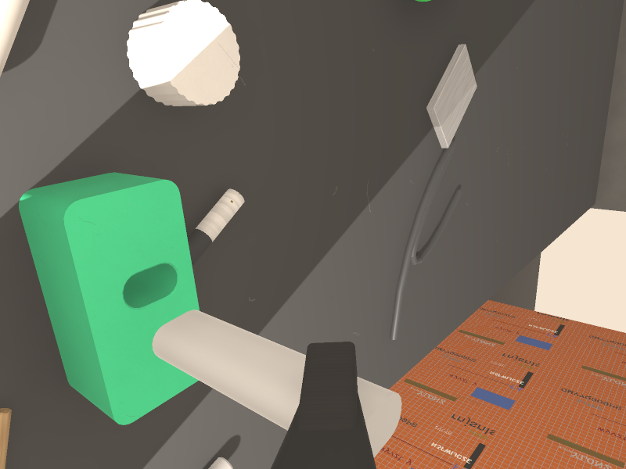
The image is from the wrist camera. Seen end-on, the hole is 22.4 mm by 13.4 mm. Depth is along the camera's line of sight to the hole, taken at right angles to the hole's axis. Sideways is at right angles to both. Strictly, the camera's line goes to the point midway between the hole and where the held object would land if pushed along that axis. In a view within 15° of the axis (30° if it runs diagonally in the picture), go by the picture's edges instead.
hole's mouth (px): (152, 285)
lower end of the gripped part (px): (180, 333)
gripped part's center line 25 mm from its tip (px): (227, 356)
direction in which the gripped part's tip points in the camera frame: [-0.77, -0.15, 0.62]
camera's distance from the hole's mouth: 18.4 cm
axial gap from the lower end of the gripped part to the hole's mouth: 20.2 mm
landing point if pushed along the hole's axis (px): (148, 318)
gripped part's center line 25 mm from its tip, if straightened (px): (227, 356)
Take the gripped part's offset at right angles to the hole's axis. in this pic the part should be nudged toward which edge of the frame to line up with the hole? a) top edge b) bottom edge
a
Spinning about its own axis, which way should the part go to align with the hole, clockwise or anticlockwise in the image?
It should go clockwise.
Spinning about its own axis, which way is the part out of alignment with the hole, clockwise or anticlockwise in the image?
It's out anticlockwise.
